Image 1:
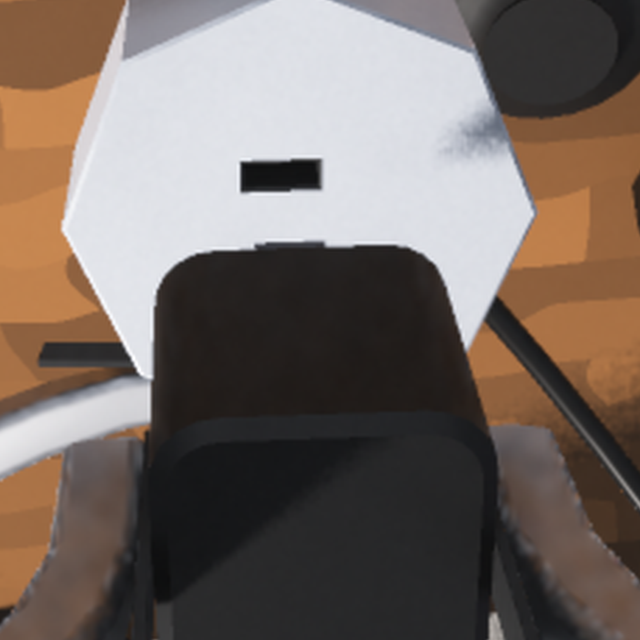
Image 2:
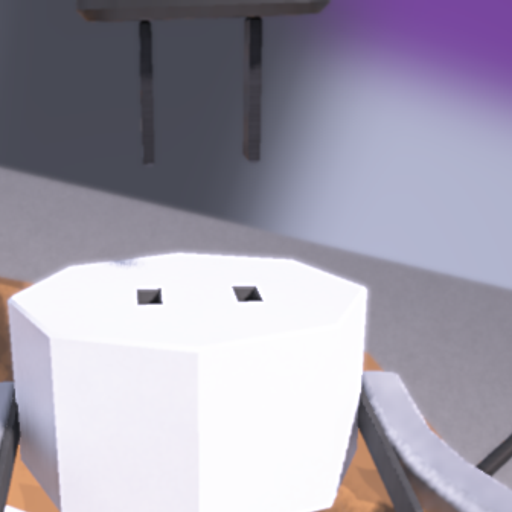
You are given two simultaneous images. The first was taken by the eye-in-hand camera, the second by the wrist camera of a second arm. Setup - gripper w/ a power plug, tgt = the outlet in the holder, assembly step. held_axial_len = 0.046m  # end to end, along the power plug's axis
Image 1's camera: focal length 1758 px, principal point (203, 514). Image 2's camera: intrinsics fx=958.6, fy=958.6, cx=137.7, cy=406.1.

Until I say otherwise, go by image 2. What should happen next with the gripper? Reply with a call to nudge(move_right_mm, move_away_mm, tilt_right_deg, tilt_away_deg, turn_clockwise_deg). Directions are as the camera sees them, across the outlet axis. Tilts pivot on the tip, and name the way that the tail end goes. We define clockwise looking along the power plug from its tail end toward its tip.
nudge(-0.3, 0.0, 0, 0, 0)

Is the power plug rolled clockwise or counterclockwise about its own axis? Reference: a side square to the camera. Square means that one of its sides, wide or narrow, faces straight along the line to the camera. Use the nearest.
Counterclockwise
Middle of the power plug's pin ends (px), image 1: (290, 311)
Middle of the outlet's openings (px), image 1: (282, 235)
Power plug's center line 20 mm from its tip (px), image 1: (302, 417)
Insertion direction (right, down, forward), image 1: [0.00, -0.53, 0.85]
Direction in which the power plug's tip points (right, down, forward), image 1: [-0.01, -0.53, 0.85]
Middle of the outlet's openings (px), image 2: (198, 295)
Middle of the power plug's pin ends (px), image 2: (199, 162)
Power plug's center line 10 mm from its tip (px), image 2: (199, 76)
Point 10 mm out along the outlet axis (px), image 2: (197, 218)
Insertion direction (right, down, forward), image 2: [0.03, 0.93, 0.37]
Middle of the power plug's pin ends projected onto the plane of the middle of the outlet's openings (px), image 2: (200, 295)
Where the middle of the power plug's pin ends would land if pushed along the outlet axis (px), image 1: (282, 238)

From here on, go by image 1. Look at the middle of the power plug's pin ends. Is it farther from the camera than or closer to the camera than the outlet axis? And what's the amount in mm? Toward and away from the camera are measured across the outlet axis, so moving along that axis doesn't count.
0.3 mm farther

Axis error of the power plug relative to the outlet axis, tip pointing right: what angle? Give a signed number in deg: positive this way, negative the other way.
0

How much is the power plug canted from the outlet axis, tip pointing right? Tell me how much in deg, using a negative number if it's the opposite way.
0
